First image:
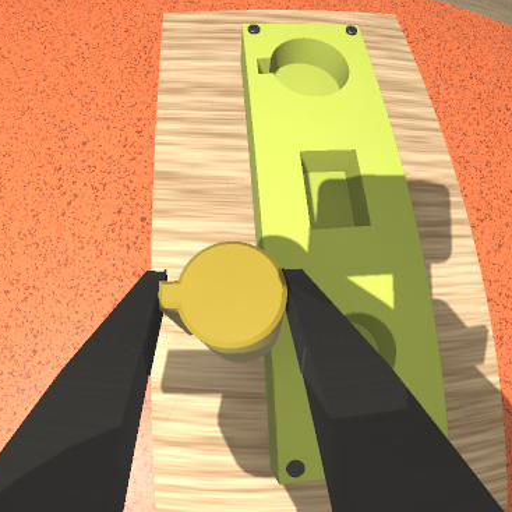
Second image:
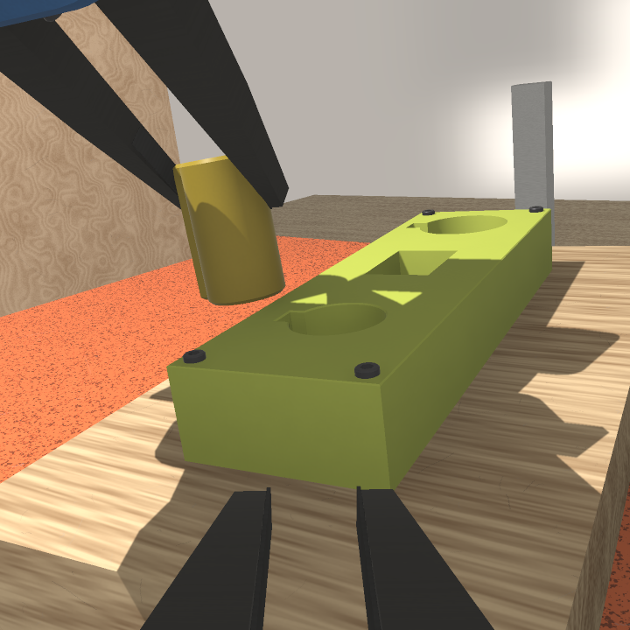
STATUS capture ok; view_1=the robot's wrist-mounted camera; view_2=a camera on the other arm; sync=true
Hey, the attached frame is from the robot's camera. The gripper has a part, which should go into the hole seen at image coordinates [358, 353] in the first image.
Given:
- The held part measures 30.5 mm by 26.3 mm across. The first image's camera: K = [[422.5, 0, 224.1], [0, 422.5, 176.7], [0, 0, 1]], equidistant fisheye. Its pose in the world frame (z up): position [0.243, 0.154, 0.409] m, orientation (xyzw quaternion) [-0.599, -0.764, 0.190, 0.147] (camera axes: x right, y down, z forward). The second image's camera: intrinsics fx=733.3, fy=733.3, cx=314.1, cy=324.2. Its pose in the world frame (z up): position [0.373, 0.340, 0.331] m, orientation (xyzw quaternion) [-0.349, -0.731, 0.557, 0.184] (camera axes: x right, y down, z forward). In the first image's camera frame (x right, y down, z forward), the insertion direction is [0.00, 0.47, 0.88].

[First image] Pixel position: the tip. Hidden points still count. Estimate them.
[241, 324]
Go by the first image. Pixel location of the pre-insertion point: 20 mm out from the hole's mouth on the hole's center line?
[377, 347]
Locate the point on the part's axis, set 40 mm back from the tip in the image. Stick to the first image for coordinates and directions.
[232, 298]
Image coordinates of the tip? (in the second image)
[247, 295]
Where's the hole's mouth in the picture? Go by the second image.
[337, 318]
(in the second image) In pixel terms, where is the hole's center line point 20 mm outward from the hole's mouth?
[329, 252]
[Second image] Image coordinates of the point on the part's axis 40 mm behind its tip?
[223, 176]
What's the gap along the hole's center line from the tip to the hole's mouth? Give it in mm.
2 mm
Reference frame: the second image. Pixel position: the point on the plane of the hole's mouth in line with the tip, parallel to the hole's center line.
[248, 300]
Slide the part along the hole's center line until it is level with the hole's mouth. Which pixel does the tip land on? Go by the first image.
[240, 325]
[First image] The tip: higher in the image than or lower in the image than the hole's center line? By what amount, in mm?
Higher, 12 mm
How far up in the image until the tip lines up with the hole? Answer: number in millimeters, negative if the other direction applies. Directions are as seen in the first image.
-12
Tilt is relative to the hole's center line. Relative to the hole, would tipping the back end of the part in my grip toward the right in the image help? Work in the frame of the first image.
Yes
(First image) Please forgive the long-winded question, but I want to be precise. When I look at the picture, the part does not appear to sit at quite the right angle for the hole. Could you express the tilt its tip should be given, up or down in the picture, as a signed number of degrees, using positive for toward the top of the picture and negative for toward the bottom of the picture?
+2°
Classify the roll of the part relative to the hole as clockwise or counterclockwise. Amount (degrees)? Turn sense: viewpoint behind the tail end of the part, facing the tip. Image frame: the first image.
Clockwise, 2°
